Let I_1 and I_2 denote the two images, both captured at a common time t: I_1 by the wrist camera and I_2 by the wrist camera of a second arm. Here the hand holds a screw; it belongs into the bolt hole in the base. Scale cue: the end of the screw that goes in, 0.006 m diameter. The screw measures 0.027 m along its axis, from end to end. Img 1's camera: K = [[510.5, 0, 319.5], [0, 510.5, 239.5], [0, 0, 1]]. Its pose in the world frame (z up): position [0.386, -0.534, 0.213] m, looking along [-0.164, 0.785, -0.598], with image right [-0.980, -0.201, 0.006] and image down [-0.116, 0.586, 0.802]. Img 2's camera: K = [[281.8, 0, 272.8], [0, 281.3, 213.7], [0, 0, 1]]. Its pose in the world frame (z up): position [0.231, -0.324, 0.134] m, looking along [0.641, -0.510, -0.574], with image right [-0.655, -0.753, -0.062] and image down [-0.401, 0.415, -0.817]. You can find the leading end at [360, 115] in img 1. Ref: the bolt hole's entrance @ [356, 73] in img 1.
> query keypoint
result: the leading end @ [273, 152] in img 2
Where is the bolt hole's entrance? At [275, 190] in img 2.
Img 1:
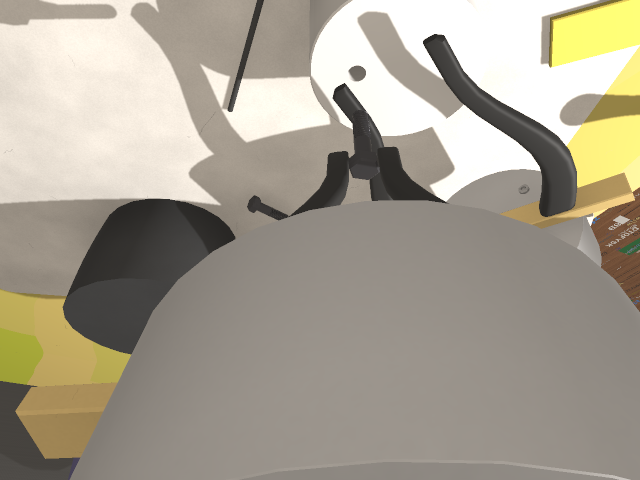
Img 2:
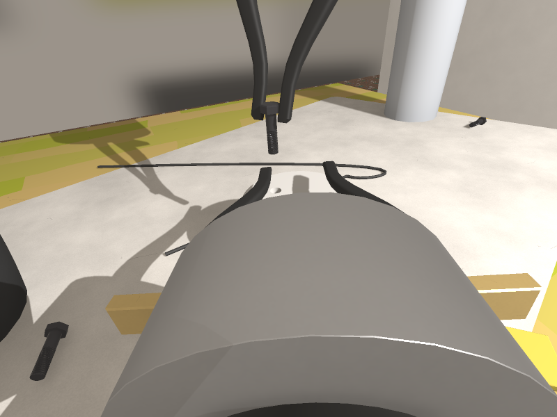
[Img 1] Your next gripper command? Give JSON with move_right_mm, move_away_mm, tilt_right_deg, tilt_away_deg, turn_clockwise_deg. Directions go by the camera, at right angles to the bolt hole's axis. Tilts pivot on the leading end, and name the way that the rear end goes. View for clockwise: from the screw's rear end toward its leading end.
{"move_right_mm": 0.0, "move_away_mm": 0.1, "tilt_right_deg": 0, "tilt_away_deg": 0, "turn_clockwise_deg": 0}
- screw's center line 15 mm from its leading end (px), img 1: [362, 145]
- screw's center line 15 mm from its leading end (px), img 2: [271, 126]
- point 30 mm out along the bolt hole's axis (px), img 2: [272, 143]
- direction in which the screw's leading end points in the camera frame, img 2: [0.06, 0.82, 0.57]
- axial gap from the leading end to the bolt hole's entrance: 24.8 mm
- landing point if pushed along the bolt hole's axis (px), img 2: [275, 190]
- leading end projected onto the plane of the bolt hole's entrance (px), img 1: [356, 73]

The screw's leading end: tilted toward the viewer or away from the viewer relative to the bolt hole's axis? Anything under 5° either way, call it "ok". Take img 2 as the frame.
ok
